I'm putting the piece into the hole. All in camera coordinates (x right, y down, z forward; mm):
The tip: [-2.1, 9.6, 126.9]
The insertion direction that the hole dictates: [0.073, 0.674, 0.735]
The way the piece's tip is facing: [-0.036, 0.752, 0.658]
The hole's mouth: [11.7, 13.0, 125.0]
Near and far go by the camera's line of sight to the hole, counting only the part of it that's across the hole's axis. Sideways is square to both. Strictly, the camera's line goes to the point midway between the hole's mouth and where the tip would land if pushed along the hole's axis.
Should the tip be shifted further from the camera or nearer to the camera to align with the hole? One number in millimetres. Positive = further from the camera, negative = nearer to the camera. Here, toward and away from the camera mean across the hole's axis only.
-4.3
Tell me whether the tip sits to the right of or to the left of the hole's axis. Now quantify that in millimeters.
Left, 13.6 mm
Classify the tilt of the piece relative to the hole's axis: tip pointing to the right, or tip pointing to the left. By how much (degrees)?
Left, 6 degrees
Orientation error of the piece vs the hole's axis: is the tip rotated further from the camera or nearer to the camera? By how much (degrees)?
Nearer, 6 degrees
